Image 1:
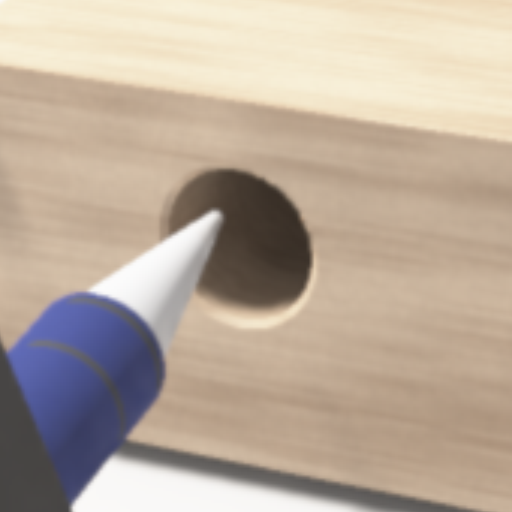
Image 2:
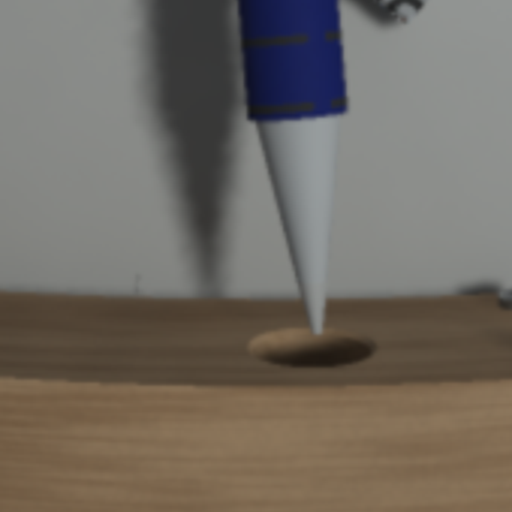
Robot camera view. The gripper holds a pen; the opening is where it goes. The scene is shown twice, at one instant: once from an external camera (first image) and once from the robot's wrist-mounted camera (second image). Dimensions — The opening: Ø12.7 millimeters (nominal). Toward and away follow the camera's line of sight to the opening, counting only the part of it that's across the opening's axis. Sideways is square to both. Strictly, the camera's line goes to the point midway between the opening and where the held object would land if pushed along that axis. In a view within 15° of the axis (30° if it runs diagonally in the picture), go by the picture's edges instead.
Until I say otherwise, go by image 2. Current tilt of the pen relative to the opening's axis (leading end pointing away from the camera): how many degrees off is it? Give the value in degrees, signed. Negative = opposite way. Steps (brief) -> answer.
If it were straight, the pen would be seen about 72° from end-on
It's seen about 75° from end-on
Its back end leans 75 - 72 = 3° further from the camera, so its leading end points nearer to the camera
So: -3
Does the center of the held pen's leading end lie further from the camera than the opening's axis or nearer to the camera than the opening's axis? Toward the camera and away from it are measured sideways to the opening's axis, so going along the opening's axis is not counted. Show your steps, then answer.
Image 2: leading end at (316, 333), opening at (312, 346)
Image 1: leading end at (216, 217), opening at (236, 247)
Let g be the gap along the axis, d the offset away from image 2's camera, and s the offset to the right in image 2
s ≈ 0.5 mm
In image 2 it looks 1.4 mm out along the axis: 0.95 g + 0.32 d = 1.4
In image 1 it looks -2.7 mm across the axis (down is positive): 0.68 d - 0.73 s = -2.7
Solving: g = 2.6 mm, d = -3.4 mm
So: nearer
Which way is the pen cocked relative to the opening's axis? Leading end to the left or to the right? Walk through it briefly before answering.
Leading end at (316, 333)
30 mm back along its center line: (292, 47)
If it were straight, that would be at (318, 47)
The difference has a component of 26.6 px to the left
At about 9.91 px/mm, that's 26.6 / 9.91 = 2.7 mm
Its back end leans asin(2.7 / 30) = 5° that way, so its leading end points to the right
So: right
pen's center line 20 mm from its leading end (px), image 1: (115, 337)
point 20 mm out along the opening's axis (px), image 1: (116, 351)
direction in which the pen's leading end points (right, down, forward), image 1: [0.37, -0.31, 0.87]
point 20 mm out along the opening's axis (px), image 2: (313, 165)
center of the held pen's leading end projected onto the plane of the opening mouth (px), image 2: (316, 357)
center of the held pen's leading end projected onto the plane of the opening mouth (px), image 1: (231, 204)
